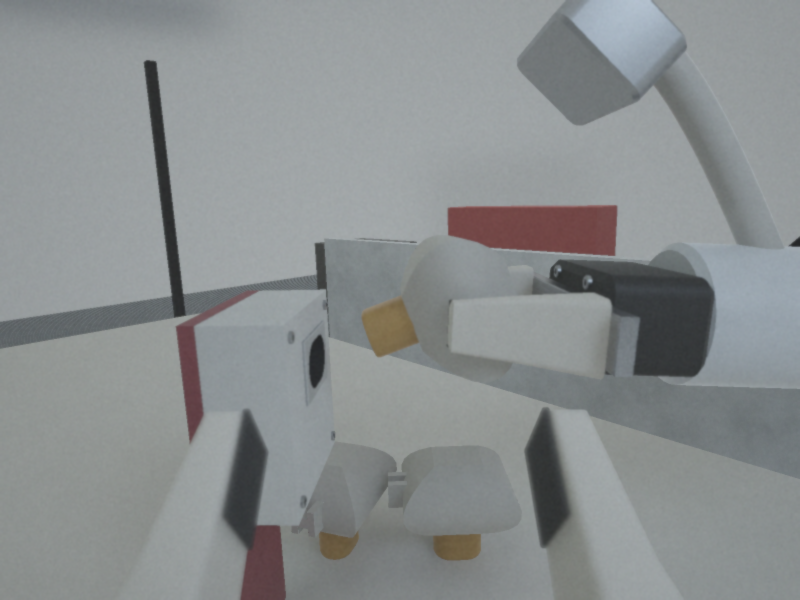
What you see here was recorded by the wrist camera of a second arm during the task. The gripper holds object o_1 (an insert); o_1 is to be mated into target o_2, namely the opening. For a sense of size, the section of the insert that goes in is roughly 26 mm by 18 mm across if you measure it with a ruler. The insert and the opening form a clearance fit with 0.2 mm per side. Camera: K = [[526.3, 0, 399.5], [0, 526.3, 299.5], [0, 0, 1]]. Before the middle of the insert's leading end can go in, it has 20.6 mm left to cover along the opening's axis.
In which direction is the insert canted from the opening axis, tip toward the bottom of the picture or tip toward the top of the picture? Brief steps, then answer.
Tip at x=370, y=333
50 mm back along its center line: x=492, y=286
If it were straight, that would be at x=501, y=332
The difference has a component of 45.6 px toward the top of the picture
At about 2.64 px/mm, that's 45.6 / 2.64 = 17.3 mm
Its tail end leans asin(17.3 / 50) = 20° that way, so its tip points toward the bottom of the picture
Answer: Down
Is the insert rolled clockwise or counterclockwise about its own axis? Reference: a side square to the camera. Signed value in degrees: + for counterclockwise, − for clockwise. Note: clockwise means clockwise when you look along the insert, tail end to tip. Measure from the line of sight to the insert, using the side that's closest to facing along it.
11
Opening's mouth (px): x=317, y=360
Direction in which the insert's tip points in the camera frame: [-0.93, 0.36, 0.03]
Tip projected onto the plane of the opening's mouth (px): x=317, y=334
